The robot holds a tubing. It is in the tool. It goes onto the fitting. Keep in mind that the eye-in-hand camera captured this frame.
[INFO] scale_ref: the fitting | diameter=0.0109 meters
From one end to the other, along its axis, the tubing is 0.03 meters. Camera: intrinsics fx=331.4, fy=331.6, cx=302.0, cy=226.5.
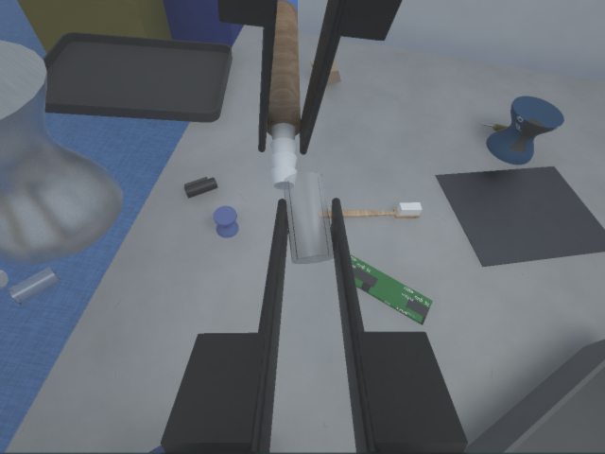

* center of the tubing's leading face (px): (303, 180)
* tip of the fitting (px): (284, 185)
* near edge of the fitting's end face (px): (283, 181)
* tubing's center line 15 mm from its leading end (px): (308, 219)
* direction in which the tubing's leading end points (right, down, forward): [-0.12, -0.96, 0.27]
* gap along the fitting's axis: 3.0 mm
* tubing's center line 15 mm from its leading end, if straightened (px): (304, 219)
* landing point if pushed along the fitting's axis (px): (302, 172)
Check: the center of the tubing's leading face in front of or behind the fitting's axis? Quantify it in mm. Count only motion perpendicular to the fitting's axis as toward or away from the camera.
11.8 mm in front
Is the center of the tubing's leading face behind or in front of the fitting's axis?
in front
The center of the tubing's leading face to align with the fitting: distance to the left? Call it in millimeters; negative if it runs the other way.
7.3
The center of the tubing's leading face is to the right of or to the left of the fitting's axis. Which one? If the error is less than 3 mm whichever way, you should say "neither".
right
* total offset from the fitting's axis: 13.9 mm
